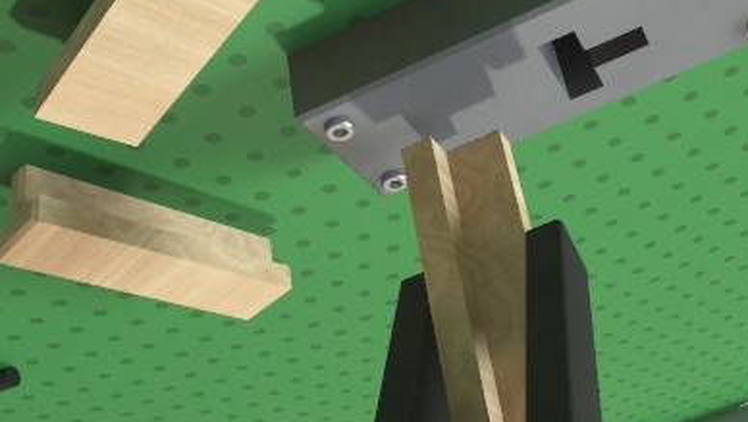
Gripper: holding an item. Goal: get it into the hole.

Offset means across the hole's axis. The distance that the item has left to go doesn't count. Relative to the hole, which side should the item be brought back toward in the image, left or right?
Right

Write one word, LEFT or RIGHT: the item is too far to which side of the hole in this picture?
LEFT

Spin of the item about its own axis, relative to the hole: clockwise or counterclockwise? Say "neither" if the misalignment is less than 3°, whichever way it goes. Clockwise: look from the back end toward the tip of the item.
neither

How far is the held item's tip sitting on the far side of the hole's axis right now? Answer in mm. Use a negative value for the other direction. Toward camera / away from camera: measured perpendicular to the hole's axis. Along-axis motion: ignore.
+5.6

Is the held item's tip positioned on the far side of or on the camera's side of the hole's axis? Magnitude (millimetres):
far side, 5.6 mm
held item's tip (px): (461, 150)
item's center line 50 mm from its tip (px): (520, 411)
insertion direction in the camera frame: [-0.21, -0.85, 0.48]
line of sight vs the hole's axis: 51°
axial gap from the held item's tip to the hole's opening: 7.5 mm
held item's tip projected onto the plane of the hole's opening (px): (454, 117)
